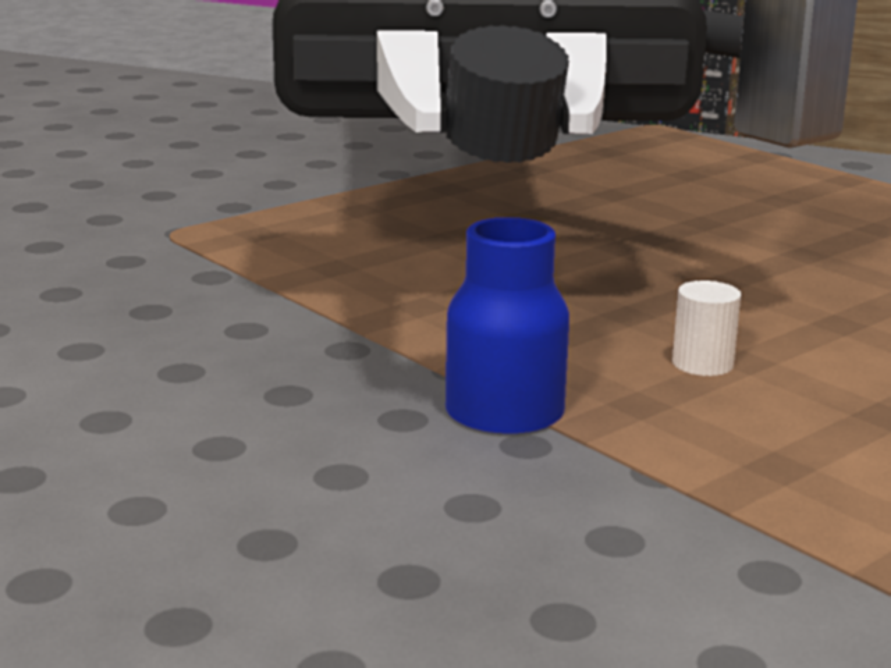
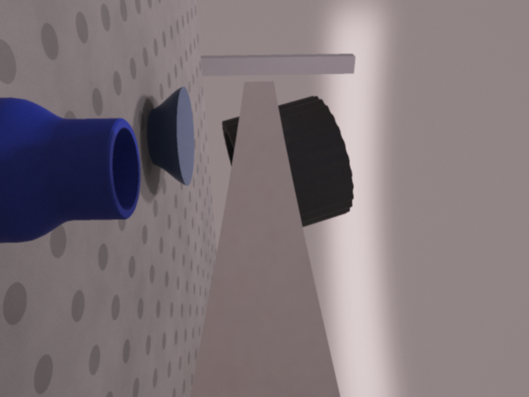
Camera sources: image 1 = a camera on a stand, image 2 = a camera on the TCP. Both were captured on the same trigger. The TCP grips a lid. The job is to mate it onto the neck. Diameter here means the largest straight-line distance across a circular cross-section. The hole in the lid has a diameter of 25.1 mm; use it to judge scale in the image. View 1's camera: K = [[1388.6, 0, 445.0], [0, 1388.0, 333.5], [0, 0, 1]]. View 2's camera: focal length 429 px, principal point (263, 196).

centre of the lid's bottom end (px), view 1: (500, 131)
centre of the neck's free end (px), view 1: (511, 230)
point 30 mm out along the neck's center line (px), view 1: (515, 120)
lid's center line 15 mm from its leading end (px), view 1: (507, 80)
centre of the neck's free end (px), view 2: (126, 169)
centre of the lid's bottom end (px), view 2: (239, 181)
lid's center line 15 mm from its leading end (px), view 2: (298, 164)
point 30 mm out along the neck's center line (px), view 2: (254, 167)
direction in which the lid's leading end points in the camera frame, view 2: [-0.95, 0.29, -0.12]
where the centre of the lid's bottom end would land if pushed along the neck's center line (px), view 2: (129, 183)
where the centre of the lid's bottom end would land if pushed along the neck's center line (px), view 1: (497, 228)

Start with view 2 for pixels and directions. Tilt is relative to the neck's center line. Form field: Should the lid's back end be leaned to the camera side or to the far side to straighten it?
The back end should be leaned 8° to the camera side.

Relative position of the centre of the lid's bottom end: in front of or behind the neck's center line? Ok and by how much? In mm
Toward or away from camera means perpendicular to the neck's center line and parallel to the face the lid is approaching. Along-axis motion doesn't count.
2 mm behind
